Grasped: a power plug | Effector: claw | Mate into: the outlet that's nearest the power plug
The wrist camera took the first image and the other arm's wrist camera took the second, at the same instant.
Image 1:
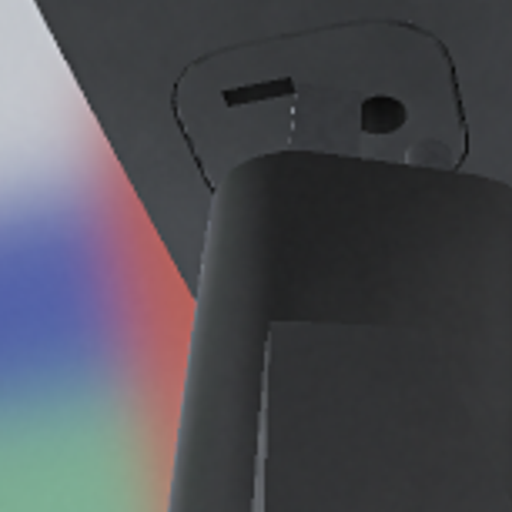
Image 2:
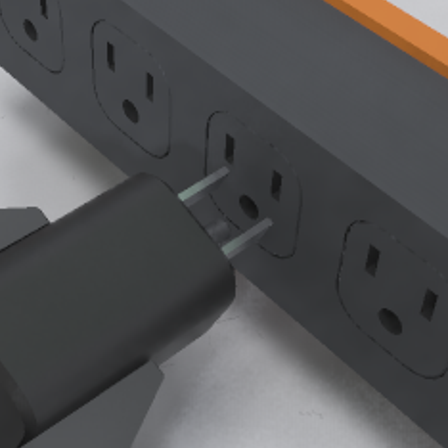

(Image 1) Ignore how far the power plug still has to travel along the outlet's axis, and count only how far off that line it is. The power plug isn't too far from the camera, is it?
No, it isn't.
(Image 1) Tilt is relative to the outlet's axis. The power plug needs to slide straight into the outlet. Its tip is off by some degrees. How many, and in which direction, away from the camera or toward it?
2 degrees, away from the camera.
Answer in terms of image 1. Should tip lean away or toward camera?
toward
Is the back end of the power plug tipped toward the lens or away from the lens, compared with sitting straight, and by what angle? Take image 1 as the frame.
Toward the lens, 2°
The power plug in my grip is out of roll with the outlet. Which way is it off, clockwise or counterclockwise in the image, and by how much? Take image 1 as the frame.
Clockwise, by 21°.
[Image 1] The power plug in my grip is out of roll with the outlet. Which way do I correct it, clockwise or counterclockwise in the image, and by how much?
Counterclockwise, by 21°.
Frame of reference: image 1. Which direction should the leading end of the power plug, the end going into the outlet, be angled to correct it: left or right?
left
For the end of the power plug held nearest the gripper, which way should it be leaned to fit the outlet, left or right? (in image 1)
right
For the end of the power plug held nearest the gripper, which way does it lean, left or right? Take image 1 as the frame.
left
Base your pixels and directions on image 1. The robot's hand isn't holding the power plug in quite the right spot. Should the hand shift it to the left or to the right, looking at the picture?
It should shift it to the left.
